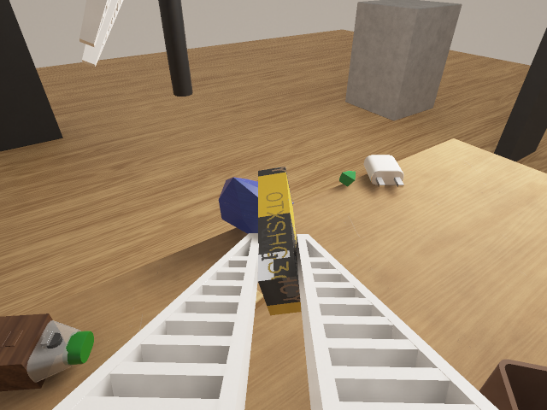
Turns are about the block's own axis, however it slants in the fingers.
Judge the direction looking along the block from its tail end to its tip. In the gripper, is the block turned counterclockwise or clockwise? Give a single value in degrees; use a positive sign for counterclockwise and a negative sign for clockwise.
+10.3
